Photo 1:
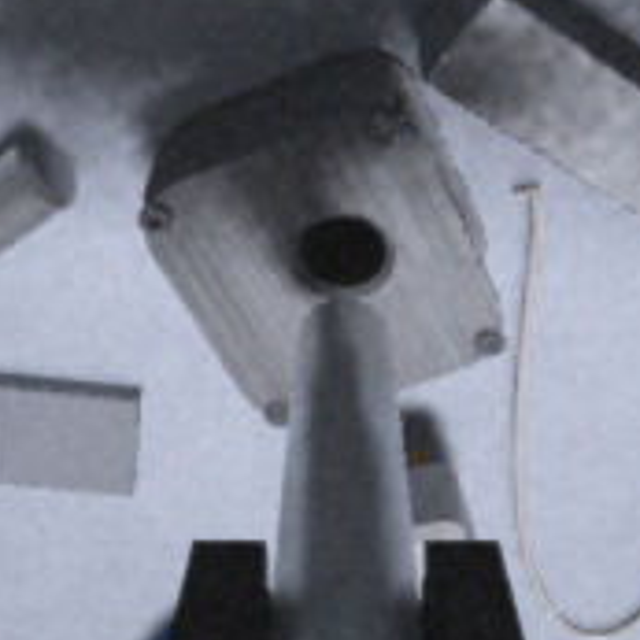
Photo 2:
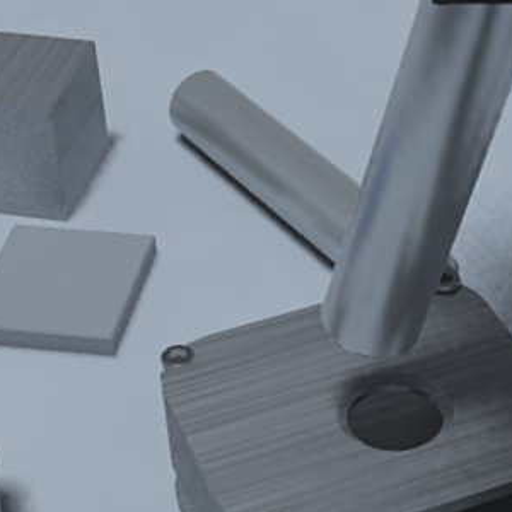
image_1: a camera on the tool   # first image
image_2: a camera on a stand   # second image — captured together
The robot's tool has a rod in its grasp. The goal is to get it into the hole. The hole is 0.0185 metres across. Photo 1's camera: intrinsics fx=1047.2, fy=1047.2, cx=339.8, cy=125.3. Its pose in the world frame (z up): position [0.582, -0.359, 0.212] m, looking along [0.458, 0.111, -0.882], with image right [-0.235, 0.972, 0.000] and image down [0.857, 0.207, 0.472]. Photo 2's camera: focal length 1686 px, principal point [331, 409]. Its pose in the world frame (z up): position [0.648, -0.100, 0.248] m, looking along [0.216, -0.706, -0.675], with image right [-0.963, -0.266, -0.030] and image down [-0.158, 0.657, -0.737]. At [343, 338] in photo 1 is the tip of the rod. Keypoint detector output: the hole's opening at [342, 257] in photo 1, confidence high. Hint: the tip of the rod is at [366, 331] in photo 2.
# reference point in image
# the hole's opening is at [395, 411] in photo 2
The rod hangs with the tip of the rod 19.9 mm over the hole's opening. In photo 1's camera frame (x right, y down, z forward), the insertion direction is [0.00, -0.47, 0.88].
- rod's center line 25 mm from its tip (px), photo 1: [344, 399]
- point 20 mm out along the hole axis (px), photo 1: [342, 318]
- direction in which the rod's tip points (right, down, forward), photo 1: [0.00, -0.21, 0.98]
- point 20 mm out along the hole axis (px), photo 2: [394, 330]
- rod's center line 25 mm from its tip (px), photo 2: [404, 223]
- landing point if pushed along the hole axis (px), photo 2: [368, 412]
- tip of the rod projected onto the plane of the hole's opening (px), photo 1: [343, 277]
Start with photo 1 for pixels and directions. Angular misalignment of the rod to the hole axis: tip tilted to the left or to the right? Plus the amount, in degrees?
0.0 degrees
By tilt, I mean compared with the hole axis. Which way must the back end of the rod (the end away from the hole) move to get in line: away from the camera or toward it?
Away from the camera
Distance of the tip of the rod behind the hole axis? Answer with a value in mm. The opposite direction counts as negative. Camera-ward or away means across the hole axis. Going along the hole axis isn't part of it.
5.1
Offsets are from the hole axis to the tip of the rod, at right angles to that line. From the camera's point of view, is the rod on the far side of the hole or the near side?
The far side
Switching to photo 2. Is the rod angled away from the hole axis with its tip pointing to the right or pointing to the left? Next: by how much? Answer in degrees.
15.8 degrees left
